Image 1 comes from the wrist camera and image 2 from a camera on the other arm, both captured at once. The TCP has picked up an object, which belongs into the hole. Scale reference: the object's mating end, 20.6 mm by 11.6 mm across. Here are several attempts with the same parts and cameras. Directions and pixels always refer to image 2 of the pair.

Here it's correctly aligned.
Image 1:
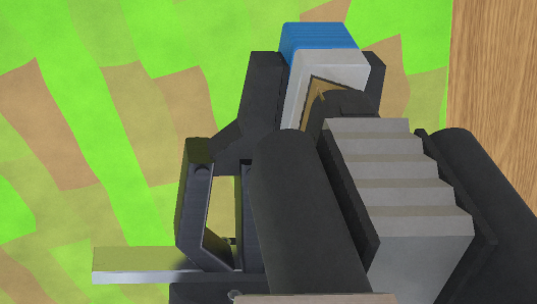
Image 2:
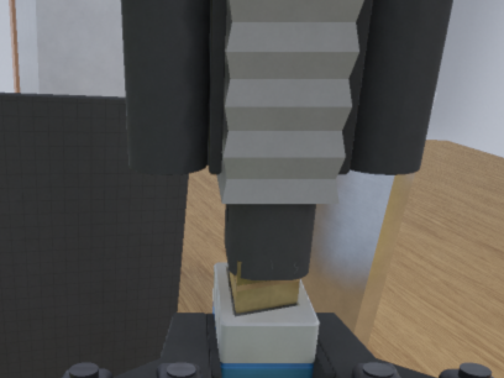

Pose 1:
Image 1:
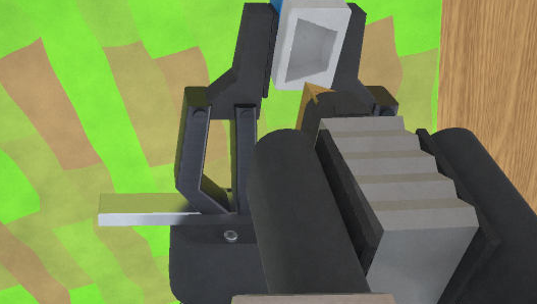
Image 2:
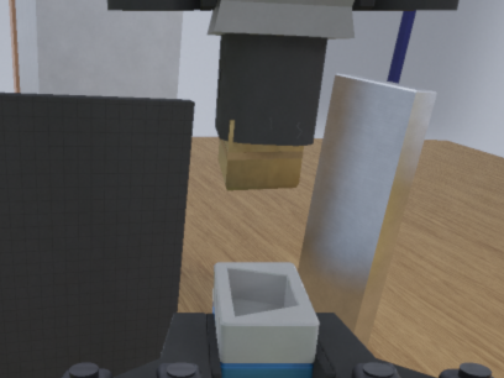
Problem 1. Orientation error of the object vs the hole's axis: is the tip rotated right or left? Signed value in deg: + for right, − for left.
-2

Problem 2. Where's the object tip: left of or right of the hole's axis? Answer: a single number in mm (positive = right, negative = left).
-2.2

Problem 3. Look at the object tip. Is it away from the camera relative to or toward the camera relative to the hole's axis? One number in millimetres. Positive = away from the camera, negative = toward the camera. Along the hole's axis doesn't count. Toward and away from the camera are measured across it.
-5.4

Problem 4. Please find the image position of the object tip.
[256, 177]

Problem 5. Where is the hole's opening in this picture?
[261, 289]

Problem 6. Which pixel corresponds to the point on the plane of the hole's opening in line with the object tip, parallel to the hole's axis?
[248, 301]
